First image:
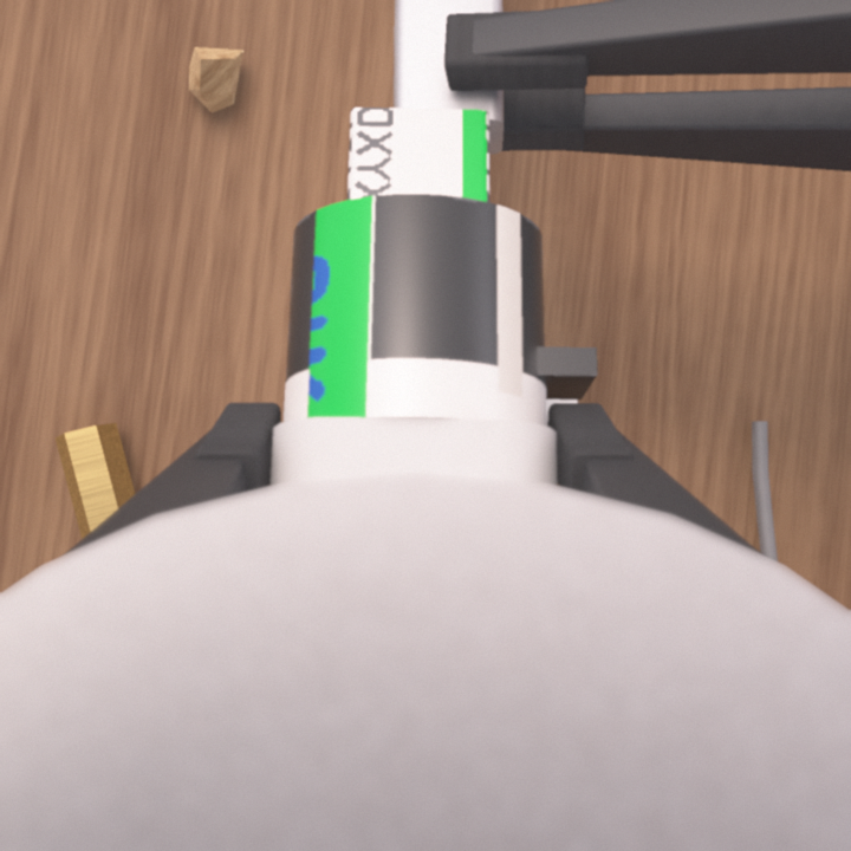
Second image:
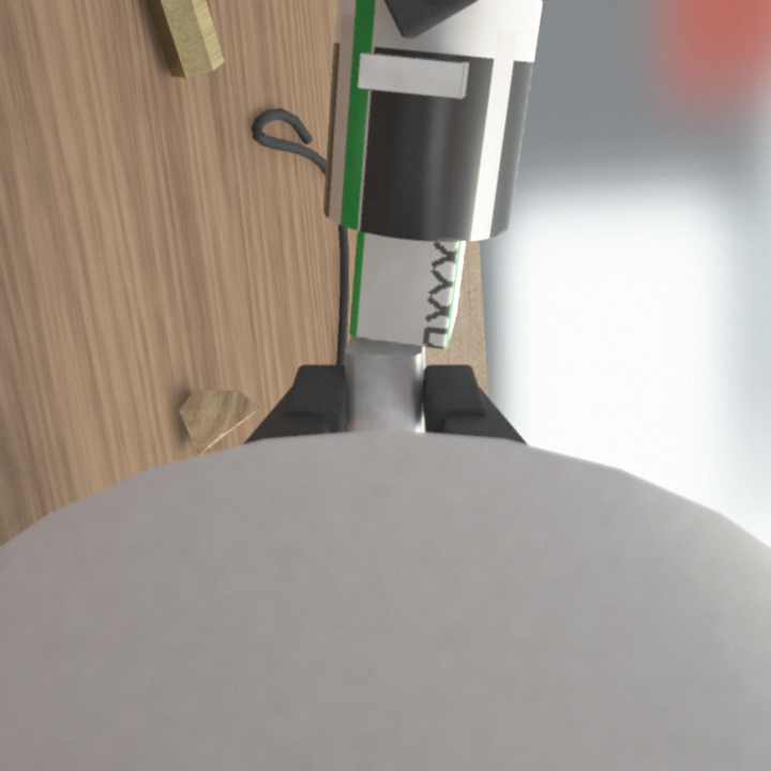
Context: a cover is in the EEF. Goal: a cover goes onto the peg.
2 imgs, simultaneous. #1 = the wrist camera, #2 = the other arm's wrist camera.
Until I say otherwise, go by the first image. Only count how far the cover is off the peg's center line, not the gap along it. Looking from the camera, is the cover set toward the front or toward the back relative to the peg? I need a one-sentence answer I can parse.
It is set toward the front.
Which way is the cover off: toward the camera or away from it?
Toward the camera, 3.0 mm.
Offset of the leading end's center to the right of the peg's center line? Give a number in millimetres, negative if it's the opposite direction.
-5.6
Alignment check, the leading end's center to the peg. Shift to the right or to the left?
right
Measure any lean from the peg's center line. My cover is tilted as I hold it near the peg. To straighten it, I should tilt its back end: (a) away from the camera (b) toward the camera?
a
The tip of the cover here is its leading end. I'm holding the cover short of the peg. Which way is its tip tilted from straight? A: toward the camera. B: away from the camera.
B
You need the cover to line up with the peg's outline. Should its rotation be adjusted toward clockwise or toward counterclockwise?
It should be adjusted toward counterclockwise.
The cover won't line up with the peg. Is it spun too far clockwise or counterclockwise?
It's spun 4° too far clockwise.
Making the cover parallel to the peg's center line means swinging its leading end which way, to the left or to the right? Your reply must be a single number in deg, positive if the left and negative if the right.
0
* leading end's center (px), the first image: (419, 136)
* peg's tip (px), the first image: (449, 138)
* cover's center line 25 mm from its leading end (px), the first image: (417, 256)
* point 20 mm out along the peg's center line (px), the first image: (448, 236)
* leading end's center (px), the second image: (405, 323)
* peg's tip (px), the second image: (387, 337)
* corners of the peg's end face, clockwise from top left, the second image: (356, 320), (426, 321), (421, 356), (343, 354)
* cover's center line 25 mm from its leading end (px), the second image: (418, 198)
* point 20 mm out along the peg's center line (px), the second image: (386, 235)
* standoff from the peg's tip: 1.1 mm
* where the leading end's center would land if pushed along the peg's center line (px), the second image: (405, 328)
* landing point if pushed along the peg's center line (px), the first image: (419, 131)
